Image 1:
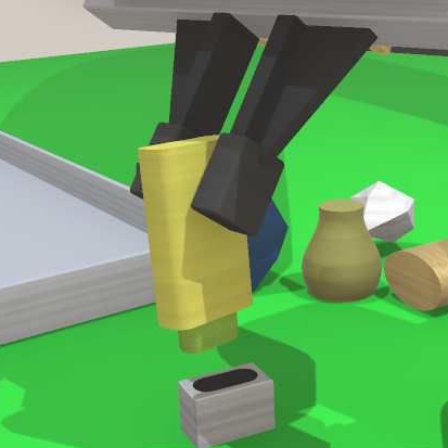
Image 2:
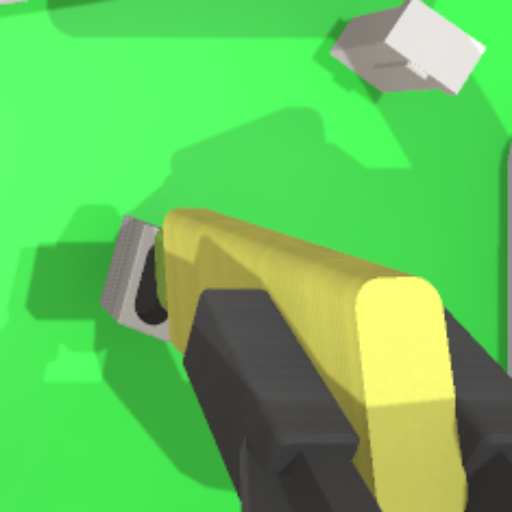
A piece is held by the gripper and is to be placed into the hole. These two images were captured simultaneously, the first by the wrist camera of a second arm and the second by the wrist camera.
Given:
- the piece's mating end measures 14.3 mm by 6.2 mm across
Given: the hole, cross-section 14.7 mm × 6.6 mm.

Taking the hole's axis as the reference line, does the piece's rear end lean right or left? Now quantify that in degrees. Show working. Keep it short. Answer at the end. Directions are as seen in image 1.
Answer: Tip at [210, 343]
30 mm back along its center line: [195, 200]
If it were straight, that would be at [202, 203]
The difference has a component of 7.7 px left
At about 5.03 px/mm, that's 7.7 / 5.03 = 1.5 mm
Its rear end leans asin(1.5 / 30) = 3° that way, so its tip points right
Answer: left, 3°
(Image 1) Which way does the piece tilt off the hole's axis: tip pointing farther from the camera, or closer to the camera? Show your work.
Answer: If it were straight, the piece would be seen about 65° from end-on
It's seen about 72° from end-on
Its rear end leans 72 - 65 = 7° farther from the camera, so its tip points closer to the camera
Answer: closer
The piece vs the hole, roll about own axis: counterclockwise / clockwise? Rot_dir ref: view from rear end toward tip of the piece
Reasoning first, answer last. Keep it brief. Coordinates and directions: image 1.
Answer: Across its tip, its midline runs from [185, 352] to [233, 333]
Matched to the hole, that would run from [179, 350] to [239, 335]
So it's rolled about 20° counterclockwise
Answer: counterclockwise
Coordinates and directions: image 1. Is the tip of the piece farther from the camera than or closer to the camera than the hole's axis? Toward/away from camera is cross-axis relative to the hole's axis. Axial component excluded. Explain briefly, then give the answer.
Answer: Image 1: tip at [210, 343], hole at [225, 379]
Image 2: tip at [172, 266], hole at [158, 283]
Let g be the gap along the axis, d the offset away from image 1's camera, and s the offset to the right in image 1
s ≈ -2.9 mm
In image 1 it looks 7.6 mm out along the axis: 0.89 g + 0.46 d = 7.6
In image 2 it looks 0.5 mm out along the axis: 0.42 g + 0.9 d - 0.11 s = 0.5
Solving: g = 11.1 mm, d = -5.0 mm
Answer: closer
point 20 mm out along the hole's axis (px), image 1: [221, 293]
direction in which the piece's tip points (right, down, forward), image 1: [0.09, 0.98, 0.17]
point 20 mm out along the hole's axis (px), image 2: [211, 321]
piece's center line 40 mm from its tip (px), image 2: [392, 388]
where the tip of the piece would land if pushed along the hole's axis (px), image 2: [147, 251]
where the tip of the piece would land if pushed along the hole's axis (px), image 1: [212, 391]
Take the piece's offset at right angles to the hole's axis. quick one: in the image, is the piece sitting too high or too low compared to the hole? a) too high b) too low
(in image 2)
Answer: a
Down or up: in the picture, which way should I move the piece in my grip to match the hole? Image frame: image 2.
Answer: down
